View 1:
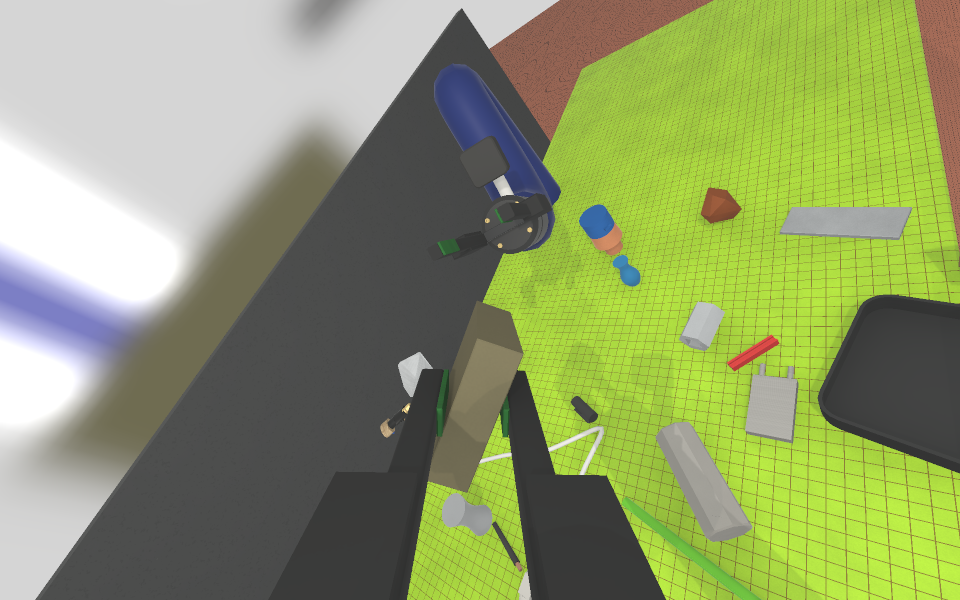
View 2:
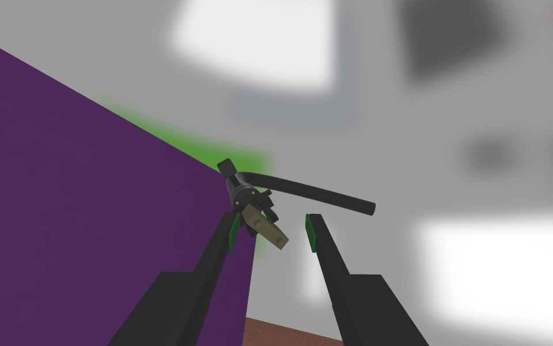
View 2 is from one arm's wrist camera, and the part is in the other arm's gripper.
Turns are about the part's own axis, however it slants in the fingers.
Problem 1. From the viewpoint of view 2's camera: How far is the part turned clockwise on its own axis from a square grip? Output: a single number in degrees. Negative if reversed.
-18
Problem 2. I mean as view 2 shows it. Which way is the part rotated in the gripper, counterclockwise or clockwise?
counterclockwise
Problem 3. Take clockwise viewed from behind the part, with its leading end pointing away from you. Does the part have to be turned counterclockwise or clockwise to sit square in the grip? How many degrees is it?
counterclockwise, 18 degrees
